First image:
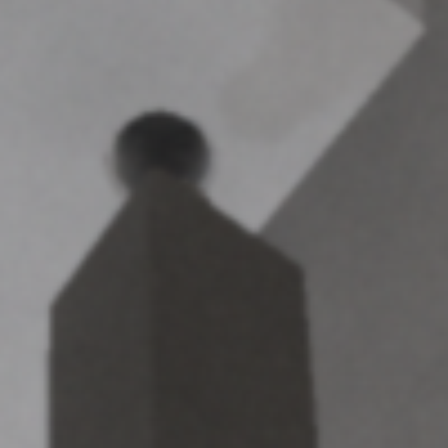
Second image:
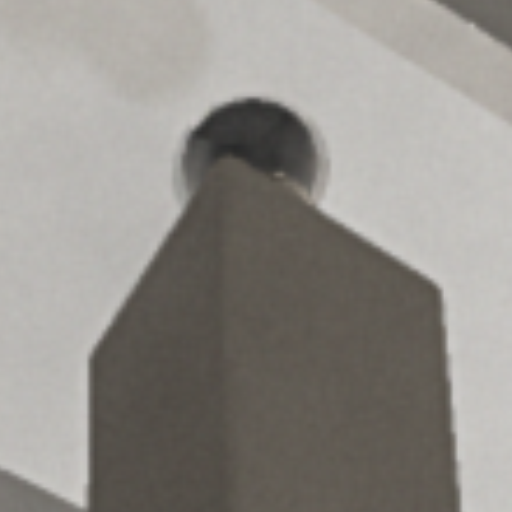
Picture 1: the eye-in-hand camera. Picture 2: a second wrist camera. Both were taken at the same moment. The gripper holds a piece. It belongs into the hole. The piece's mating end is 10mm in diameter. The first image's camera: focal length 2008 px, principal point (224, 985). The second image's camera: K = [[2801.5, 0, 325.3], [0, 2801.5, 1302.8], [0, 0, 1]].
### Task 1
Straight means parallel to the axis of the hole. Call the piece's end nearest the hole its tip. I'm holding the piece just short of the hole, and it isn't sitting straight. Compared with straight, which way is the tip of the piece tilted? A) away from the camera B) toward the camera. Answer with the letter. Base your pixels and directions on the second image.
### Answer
A
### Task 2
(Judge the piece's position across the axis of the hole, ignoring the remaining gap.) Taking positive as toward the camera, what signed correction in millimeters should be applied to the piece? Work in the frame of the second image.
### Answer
-1.6 mm
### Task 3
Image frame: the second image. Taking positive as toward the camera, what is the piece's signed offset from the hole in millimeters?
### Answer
+1.6 mm
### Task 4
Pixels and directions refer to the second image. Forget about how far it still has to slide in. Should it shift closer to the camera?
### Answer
No
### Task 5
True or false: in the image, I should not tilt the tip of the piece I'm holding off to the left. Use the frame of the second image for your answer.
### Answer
False
